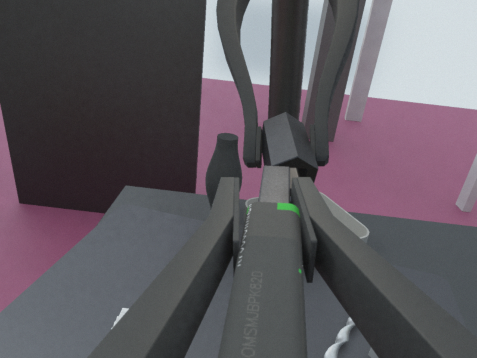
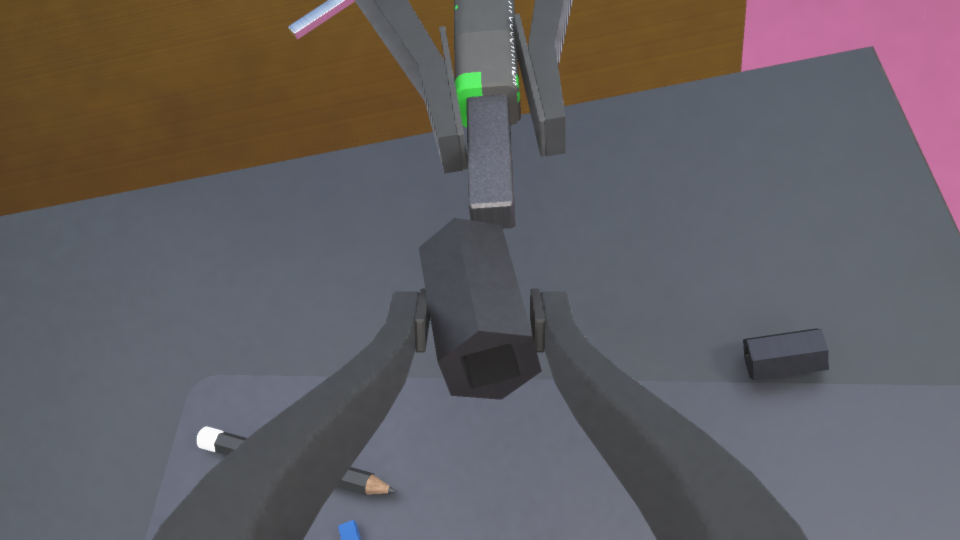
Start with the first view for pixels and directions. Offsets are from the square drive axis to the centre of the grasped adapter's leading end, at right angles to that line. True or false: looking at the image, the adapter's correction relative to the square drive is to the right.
False

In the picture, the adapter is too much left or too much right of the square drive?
Too much right

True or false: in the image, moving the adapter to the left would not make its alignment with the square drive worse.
True

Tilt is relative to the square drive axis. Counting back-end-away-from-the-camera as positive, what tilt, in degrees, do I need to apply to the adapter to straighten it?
15 degrees

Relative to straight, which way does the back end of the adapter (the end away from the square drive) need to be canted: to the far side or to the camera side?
Far side

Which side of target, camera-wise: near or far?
Far.

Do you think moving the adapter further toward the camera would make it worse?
No

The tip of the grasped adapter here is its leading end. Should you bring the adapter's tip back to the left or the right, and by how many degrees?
The left, 9°
